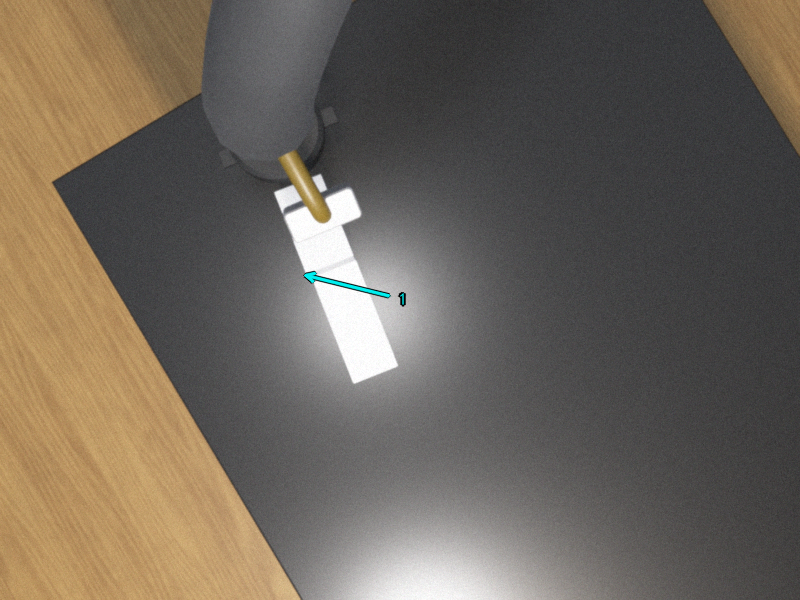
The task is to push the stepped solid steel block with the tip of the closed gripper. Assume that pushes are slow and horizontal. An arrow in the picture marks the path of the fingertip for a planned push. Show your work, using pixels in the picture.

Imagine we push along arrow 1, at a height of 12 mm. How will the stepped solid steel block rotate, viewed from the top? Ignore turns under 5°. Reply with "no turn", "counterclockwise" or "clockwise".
Center of mass: (325, 250)
Path: (388, 295) to (306, 275)
Looking along the push, its line passes 22 mm left of the center of mass.
Pushing on the left turns it clockwise.
Answer: clockwise
